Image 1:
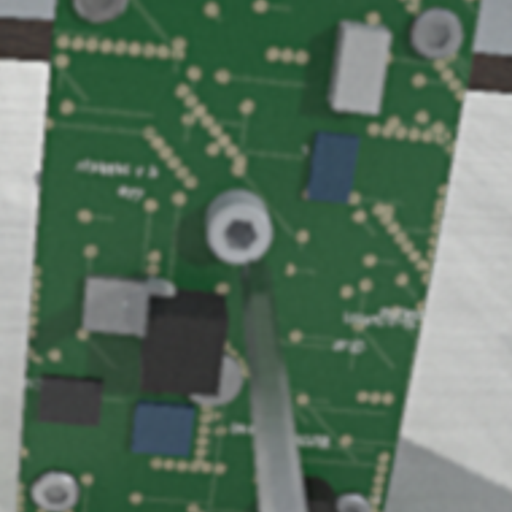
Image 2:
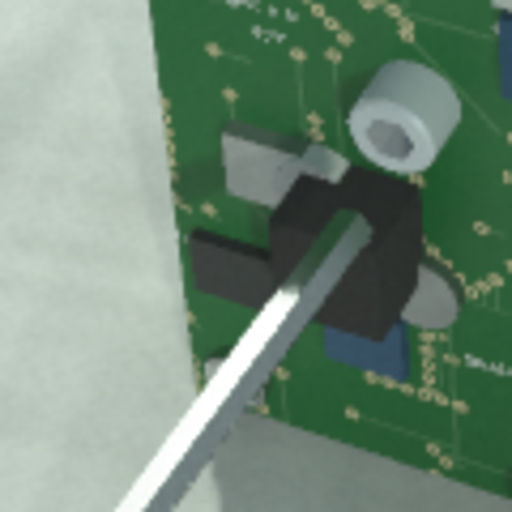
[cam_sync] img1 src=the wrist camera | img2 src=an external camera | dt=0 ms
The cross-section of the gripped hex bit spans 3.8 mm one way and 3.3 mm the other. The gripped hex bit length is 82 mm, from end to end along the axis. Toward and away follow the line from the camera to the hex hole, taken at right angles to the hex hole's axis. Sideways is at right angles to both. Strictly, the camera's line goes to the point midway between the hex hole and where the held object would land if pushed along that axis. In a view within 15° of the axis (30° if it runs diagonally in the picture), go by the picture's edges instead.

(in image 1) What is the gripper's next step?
Swing the gripped hex bit's rear end 2° right, pivoting on its tip. Twist it 9° clockwise, as seen from its rear end. Move the gripped hex bit 1.0 mm left and 1.1 mm toward the camera. Then guide it straight in.
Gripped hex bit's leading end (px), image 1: (255, 270)
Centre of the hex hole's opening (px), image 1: (240, 235)
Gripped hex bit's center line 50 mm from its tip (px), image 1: (281, 493)
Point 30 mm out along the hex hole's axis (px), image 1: (260, 339)
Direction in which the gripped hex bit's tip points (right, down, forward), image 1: [-0.02, -0.38, 0.92]
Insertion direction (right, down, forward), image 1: [-0.06, -0.38, 0.92]
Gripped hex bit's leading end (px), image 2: (354, 223)
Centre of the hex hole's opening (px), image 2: (389, 139)
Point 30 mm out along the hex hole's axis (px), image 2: (221, 389)
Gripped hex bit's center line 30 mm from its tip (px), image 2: (166, 481)
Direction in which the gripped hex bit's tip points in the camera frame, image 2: [0.50, -0.56, 0.65]
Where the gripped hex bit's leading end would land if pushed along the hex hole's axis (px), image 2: (403, 150)
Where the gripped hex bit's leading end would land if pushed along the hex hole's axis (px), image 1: (249, 241)

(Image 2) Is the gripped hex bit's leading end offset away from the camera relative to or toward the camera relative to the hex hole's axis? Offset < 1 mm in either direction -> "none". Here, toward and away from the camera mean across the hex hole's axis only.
none
